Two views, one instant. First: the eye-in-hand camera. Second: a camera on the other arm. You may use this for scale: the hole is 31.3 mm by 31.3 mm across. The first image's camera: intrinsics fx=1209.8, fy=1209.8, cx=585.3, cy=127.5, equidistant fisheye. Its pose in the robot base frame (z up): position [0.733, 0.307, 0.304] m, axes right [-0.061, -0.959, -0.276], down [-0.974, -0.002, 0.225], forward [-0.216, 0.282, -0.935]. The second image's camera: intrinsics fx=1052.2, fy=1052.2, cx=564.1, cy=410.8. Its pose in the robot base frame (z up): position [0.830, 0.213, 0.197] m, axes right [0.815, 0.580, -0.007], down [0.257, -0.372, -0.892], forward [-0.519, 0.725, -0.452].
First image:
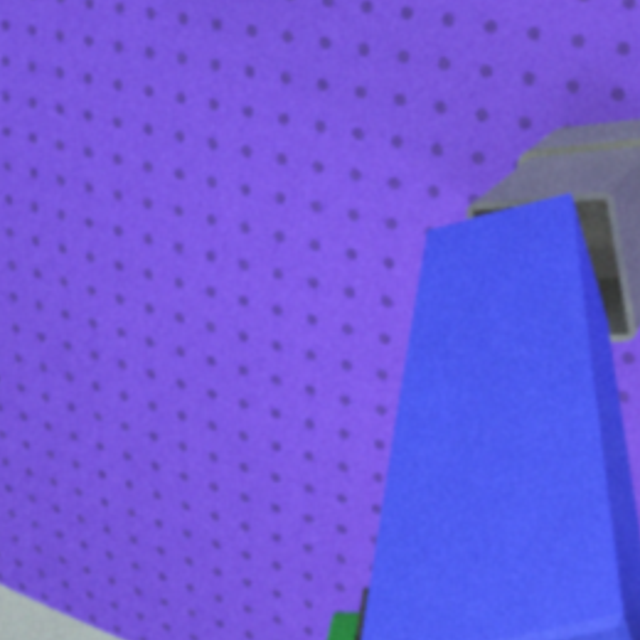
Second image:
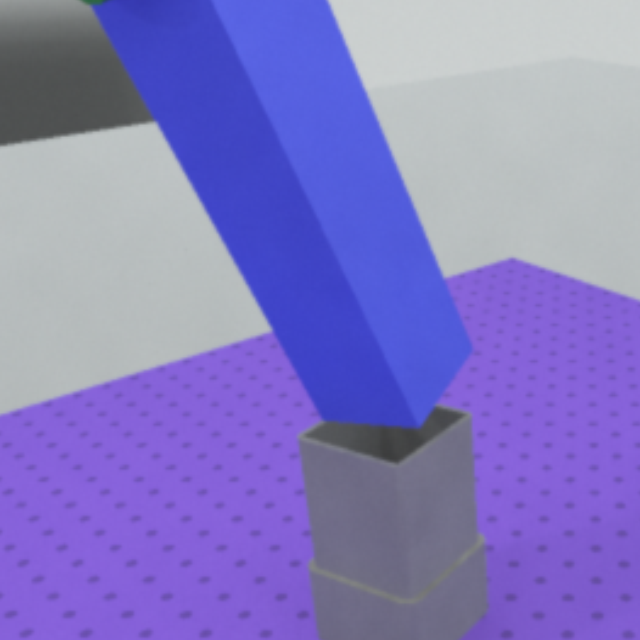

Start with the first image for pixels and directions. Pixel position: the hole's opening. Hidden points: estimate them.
(550, 272)
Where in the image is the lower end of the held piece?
(518, 274)
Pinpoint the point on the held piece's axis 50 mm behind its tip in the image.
(520, 394)
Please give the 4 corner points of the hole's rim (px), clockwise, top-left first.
(472, 210), (606, 198), (629, 334), (498, 340)
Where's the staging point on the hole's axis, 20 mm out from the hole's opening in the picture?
(521, 304)
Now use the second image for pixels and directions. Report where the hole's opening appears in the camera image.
(386, 425)
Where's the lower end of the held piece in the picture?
(400, 387)
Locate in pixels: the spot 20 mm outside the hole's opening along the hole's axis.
(379, 356)
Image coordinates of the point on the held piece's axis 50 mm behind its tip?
(322, 226)
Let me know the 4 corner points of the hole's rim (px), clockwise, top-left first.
(302, 436), (376, 390), (467, 414), (397, 464)
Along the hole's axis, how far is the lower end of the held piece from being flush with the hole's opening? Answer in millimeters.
11 mm
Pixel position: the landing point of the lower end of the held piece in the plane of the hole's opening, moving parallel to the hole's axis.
(403, 423)
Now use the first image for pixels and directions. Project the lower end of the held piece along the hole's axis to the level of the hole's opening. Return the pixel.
(534, 258)
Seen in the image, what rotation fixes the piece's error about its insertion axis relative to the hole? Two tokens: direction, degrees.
clockwise 4.1
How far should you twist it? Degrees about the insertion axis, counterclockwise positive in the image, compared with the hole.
-4.1
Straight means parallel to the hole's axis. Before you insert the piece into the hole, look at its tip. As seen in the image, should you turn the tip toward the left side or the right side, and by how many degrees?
The right side, 19.1 degrees
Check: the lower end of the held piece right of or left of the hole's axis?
Left
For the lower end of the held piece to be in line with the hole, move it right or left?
Right
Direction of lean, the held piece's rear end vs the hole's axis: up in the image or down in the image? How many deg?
Down, 4.5°
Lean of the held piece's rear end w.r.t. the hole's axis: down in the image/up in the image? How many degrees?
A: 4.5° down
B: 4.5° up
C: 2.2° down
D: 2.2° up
A
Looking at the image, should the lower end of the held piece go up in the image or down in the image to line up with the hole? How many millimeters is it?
Down, 3 mm
